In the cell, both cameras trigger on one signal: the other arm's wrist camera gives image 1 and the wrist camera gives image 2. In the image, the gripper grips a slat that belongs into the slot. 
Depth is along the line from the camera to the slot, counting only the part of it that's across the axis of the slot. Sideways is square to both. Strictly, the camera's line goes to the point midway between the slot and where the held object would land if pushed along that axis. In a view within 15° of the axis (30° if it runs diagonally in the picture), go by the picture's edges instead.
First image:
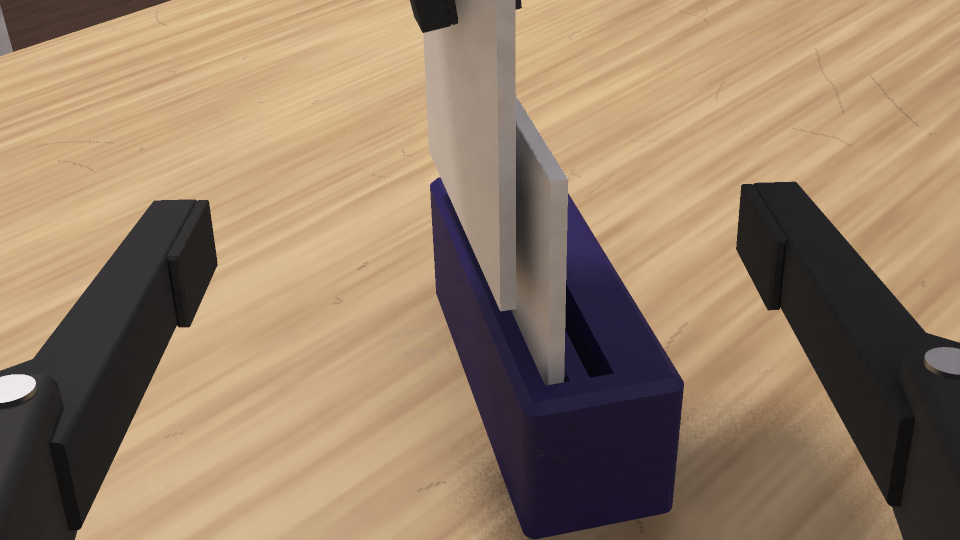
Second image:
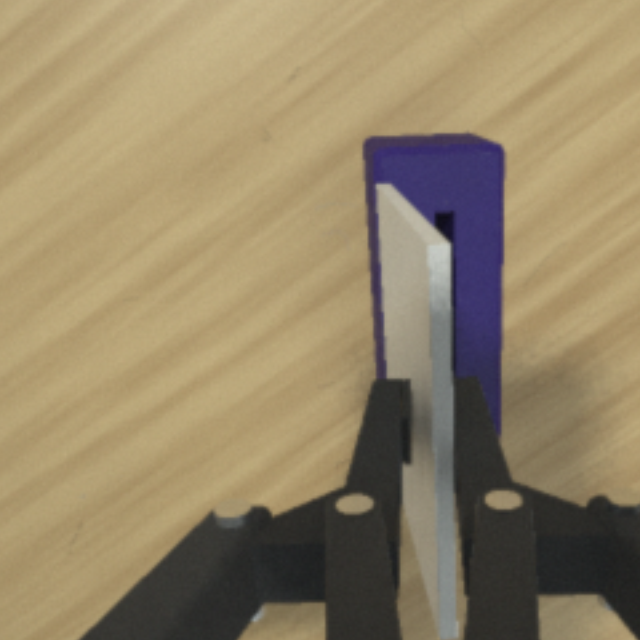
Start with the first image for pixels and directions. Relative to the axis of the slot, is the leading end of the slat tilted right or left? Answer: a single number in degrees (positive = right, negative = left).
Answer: 0
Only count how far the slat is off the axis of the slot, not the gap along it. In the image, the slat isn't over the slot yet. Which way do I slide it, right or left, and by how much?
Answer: Right, 17.2 mm
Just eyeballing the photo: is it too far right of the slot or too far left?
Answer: It's too far left.
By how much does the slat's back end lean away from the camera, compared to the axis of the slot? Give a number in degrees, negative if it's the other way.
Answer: 1
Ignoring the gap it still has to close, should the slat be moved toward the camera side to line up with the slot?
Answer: Yes
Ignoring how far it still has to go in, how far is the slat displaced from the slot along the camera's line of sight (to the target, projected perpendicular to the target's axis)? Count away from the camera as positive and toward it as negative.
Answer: +5.2 mm
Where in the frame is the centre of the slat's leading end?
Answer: (467, 222)
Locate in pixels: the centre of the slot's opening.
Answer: (549, 274)
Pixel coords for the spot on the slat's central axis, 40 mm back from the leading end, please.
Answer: (462, 43)
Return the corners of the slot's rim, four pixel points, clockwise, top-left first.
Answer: (497, 196), (517, 193), (614, 373), (589, 377)
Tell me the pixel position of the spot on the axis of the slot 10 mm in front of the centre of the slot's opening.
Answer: (549, 235)
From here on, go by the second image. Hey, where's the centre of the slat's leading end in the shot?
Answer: (390, 331)
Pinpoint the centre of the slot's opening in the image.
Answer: (447, 349)
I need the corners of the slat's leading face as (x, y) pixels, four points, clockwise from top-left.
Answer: (376, 184), (390, 183), (403, 457), (391, 458)
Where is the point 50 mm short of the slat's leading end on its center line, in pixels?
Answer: (422, 411)
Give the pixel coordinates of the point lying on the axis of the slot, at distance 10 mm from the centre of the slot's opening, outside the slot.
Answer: (454, 362)
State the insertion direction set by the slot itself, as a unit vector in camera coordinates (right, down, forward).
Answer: [-0.15, -0.42, 0.90]
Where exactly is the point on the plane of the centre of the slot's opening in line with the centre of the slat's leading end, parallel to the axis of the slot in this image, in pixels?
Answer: (386, 318)
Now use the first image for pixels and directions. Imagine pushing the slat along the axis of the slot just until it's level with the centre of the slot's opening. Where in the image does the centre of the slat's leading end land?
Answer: (469, 262)
